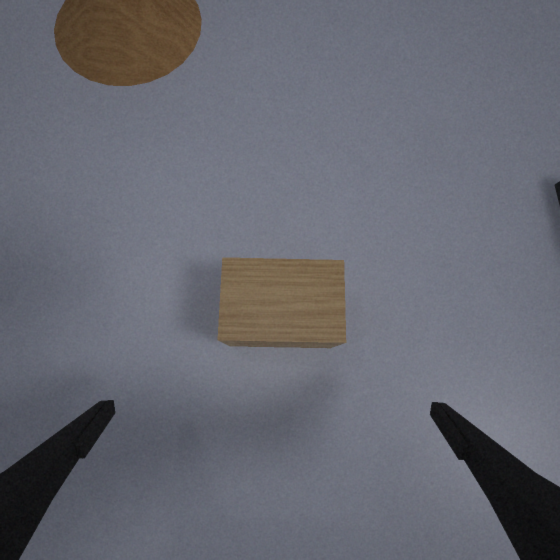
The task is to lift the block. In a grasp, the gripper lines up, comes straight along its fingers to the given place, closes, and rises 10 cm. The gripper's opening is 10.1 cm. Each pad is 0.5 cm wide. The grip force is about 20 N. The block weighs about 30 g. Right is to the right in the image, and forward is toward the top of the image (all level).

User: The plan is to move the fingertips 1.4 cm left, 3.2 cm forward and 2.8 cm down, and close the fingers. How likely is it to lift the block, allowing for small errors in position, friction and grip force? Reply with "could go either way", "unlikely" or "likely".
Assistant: likely

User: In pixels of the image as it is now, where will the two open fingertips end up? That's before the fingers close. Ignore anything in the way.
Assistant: [118, 318] and [361, 320]

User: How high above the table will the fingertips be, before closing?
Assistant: 1.5 cm
